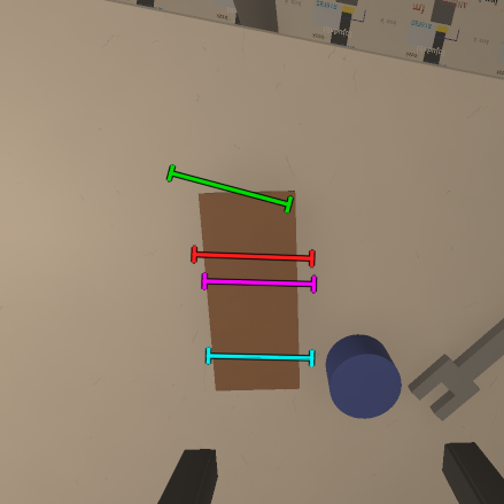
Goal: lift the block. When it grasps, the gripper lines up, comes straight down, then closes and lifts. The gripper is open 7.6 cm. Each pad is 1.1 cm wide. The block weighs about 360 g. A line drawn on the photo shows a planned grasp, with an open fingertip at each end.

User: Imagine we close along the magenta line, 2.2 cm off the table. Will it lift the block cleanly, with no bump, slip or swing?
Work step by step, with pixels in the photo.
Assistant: Open fingertips: (204, 281) and (313, 284)
Way in: clear.
The fingers overlap it by 3.8 cm from their tips.
Width at the pads: 5.3 cm
Once gripped, the pads press on it head-on.
Weight: about 360 g
Center of mass: (257, 285), 0.2 cm horizontally from the middle of where it's gripped
The pads can hold that.
Answer: Yes.
